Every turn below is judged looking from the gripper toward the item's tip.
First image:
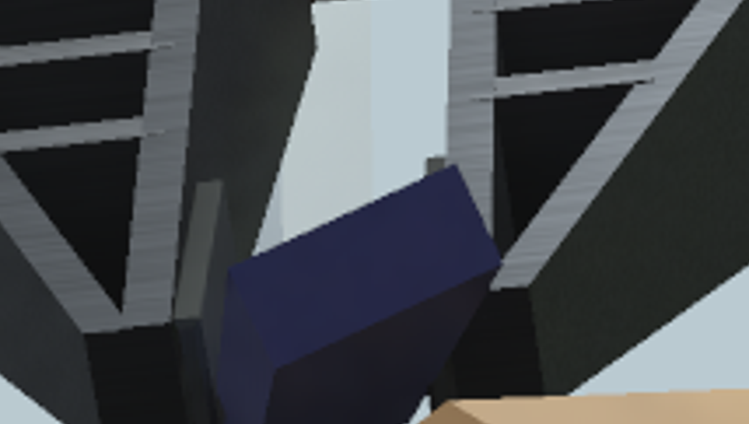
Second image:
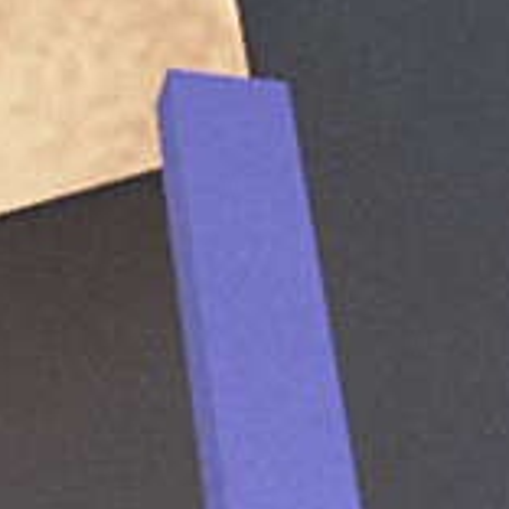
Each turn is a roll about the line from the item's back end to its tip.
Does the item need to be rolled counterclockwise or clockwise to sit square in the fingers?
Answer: Counterclockwise
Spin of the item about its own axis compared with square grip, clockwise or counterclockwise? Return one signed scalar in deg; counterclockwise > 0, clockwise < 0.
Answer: -19
